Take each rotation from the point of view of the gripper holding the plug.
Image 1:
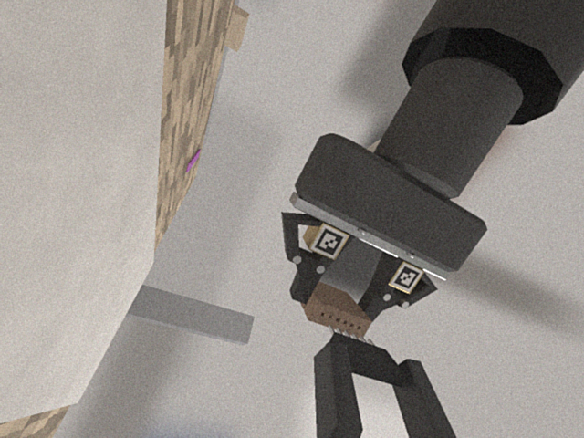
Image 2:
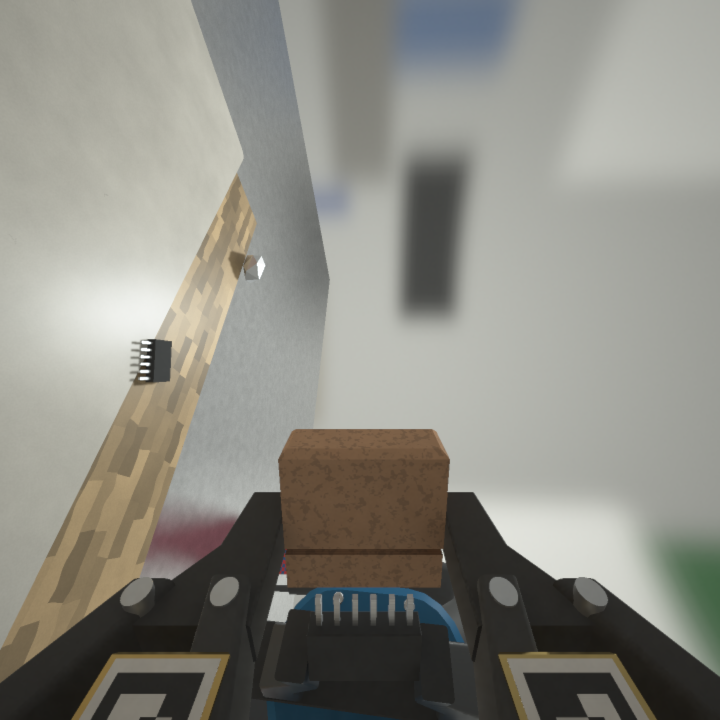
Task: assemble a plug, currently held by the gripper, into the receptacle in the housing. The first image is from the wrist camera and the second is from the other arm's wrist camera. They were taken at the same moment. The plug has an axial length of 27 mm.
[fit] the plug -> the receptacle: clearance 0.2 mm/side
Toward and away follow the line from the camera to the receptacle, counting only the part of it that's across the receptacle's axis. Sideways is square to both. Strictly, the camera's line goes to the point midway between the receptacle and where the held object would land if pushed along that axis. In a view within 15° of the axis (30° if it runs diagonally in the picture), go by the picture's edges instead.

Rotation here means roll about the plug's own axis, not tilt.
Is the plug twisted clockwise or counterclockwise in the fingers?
Clockwise
